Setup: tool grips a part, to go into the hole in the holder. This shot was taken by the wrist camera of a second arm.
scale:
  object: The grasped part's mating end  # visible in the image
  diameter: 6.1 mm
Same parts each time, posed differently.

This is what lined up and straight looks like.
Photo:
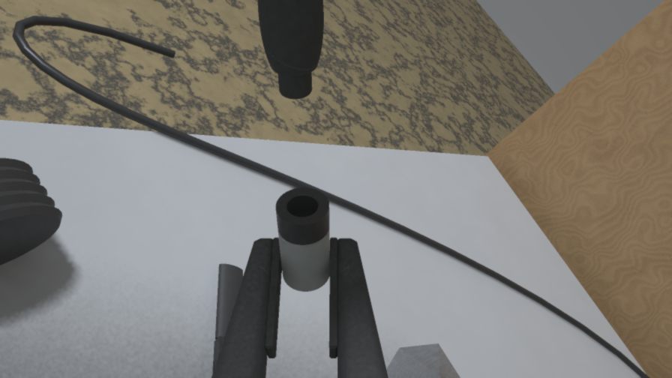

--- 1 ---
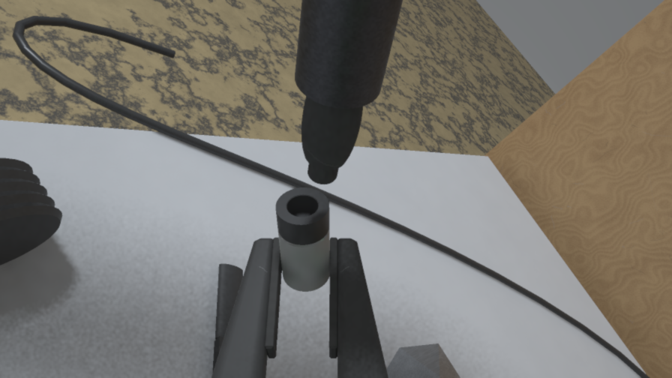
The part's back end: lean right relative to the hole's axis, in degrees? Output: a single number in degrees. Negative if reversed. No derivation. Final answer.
7.5
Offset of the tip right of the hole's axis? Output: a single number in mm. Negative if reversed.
4.5
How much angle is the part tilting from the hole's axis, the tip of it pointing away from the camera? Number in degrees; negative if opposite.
5.6
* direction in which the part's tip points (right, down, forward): [-0.14, 0.67, 0.73]
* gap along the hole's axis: 11.4 mm

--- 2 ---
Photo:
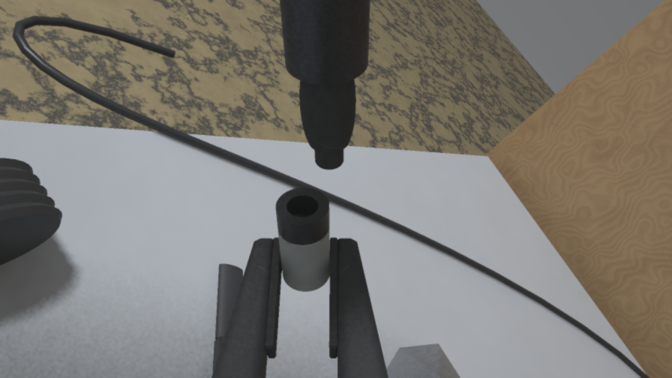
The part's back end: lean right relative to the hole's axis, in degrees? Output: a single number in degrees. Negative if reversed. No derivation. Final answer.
-0.8
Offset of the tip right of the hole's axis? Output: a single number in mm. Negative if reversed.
6.1
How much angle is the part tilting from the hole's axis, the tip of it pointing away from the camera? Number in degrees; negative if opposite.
0.9
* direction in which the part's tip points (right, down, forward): [0.01, 0.73, 0.68]
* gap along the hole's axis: 11.1 mm

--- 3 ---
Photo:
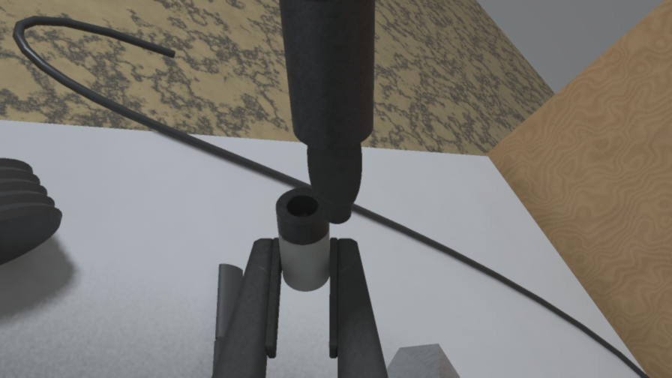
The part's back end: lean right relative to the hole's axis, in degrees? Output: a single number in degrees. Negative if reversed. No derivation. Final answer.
-2.0
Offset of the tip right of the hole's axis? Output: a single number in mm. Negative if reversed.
7.5
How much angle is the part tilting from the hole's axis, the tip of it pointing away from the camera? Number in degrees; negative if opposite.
-0.5
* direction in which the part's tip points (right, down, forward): [0.04, 0.75, 0.66]
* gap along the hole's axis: 1.2 mm

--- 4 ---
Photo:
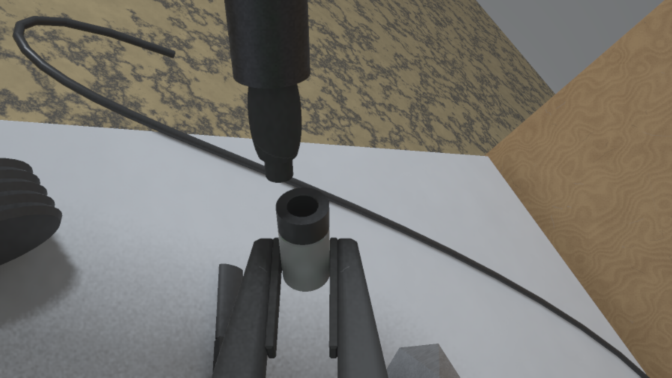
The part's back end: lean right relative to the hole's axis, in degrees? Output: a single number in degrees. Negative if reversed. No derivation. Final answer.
0.7
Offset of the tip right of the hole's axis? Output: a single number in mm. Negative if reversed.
-4.5
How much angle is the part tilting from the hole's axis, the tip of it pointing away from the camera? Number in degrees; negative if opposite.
-9.7
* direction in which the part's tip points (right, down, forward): [0.01, 0.84, 0.54]
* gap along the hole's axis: 6.1 mm

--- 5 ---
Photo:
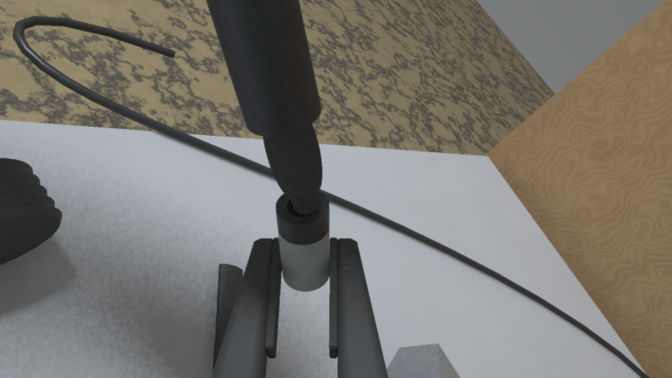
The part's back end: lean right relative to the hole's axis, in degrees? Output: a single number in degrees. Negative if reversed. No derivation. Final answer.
-9.2
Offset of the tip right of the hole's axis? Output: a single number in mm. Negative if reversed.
1.1
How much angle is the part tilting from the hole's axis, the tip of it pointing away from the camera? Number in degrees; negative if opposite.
-4.4
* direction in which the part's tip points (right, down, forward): [0.17, 0.77, 0.61]
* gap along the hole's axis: 0.7 mm

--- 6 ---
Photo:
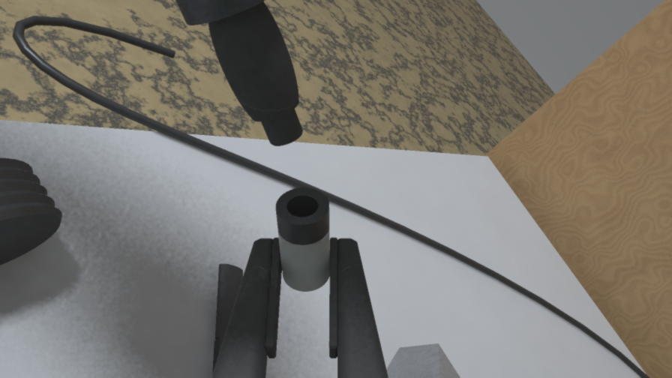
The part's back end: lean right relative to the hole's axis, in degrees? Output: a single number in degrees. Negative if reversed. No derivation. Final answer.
-16.4
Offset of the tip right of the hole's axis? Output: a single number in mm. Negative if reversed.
-2.1
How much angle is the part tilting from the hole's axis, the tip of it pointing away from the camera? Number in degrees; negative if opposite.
-11.7
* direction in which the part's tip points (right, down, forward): [0.30, 0.81, 0.51]
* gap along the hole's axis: 26.8 mm

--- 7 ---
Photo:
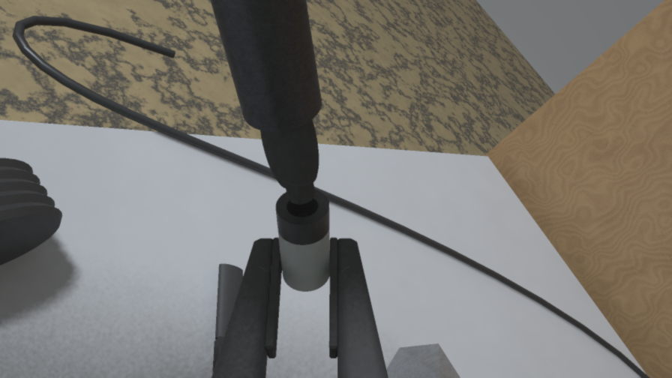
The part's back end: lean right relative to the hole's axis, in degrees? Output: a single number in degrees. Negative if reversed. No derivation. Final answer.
-6.5
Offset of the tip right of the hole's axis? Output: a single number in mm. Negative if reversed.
-0.1
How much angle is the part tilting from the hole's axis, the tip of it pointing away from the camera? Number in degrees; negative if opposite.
1.1
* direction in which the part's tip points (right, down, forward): [0.11, 0.72, 0.69]
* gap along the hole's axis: 3.3 mm
